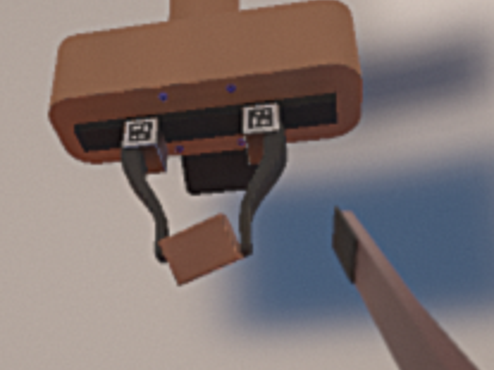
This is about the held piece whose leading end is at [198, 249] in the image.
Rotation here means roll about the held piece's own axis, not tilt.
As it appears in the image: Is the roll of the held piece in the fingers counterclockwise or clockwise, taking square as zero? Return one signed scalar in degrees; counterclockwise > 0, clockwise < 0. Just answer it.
19

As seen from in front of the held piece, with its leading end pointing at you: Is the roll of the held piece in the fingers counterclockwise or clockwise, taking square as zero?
counterclockwise
